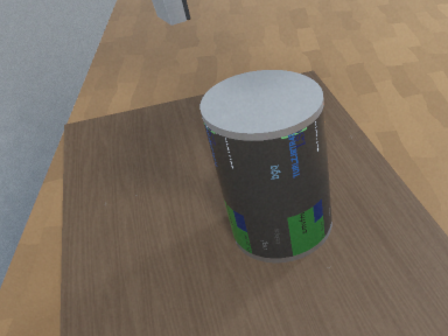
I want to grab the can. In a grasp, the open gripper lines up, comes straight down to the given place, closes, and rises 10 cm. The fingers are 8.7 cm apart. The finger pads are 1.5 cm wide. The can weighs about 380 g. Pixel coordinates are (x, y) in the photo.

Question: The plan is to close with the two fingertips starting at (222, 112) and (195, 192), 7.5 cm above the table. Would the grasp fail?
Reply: Yes
